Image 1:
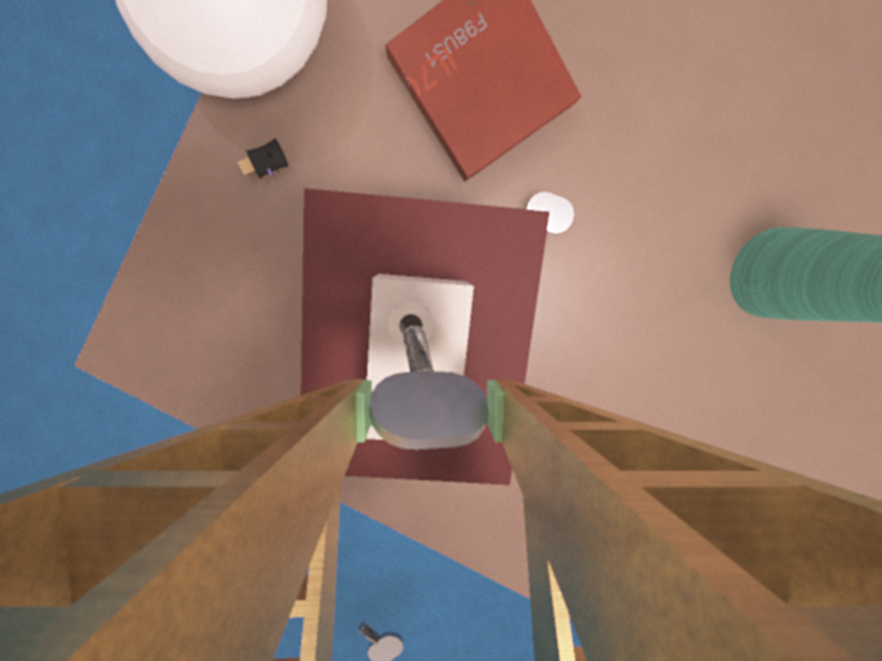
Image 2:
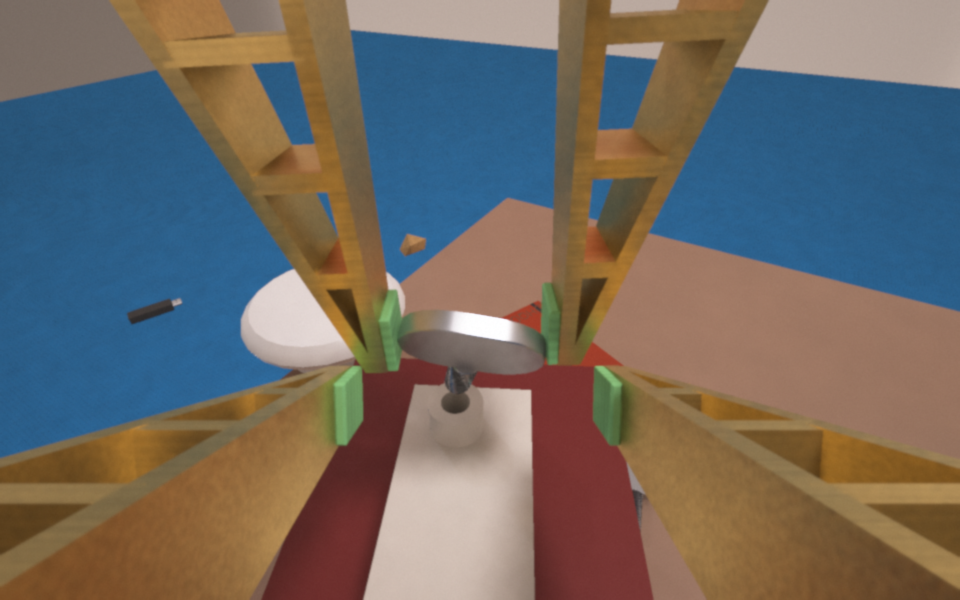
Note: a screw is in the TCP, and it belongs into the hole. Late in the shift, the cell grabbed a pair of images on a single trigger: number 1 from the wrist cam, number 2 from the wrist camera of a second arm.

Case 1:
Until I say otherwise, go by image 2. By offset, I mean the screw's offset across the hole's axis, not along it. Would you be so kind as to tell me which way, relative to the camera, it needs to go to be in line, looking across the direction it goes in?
Away from the camera

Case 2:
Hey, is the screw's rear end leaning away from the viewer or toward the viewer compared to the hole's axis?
Toward

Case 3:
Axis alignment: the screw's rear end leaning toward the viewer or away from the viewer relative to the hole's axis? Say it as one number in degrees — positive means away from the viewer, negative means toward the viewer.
-28

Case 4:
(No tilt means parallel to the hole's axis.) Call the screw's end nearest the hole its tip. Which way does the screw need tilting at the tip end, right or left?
Right

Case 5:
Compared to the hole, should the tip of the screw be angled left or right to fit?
Right.

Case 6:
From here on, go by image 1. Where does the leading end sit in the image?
(413, 333)

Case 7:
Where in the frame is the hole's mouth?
(410, 325)

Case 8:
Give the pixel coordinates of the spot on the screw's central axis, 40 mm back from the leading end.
(434, 426)

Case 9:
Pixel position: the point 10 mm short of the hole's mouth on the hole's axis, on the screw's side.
(410, 331)

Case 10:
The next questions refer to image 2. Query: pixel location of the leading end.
(457, 381)

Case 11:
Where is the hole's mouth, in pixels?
(455, 402)

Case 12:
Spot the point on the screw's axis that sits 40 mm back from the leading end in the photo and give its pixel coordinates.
(476, 334)

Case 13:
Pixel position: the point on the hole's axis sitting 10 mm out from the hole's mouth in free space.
(454, 380)

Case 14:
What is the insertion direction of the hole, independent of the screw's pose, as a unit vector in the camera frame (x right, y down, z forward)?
[0.01, 0.79, 0.61]

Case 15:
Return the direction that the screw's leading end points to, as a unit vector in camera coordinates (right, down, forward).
[-0.14, 0.42, 0.90]

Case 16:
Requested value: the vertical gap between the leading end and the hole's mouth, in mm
10.3 mm

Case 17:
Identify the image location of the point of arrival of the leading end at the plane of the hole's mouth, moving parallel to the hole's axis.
(459, 404)

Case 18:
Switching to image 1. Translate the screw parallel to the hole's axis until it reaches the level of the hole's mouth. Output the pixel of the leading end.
(413, 327)

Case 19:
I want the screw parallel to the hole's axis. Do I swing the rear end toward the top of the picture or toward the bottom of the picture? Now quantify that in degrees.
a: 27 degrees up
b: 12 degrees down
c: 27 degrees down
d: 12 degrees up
a

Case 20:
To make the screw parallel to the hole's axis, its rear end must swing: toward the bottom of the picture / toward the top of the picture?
Up
